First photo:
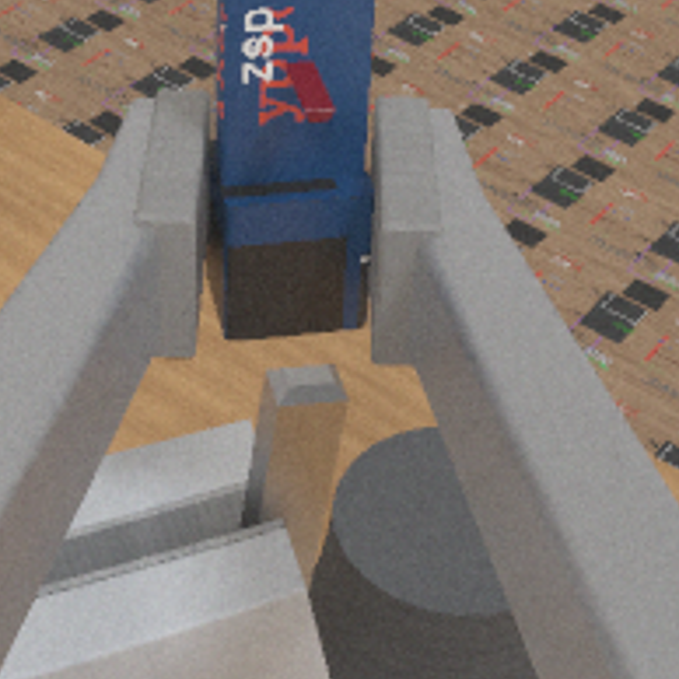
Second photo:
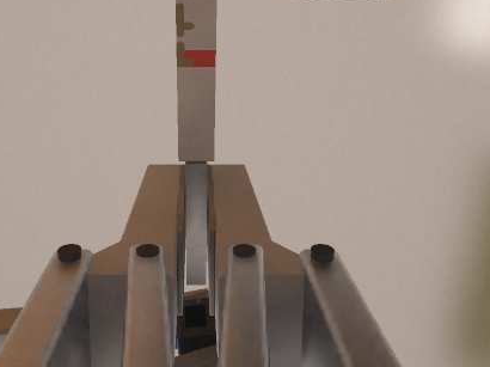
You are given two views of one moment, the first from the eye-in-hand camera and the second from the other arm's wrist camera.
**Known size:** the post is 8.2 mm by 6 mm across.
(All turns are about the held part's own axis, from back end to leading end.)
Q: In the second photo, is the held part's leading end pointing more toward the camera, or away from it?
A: toward
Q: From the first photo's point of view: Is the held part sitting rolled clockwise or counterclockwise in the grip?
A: counterclockwise
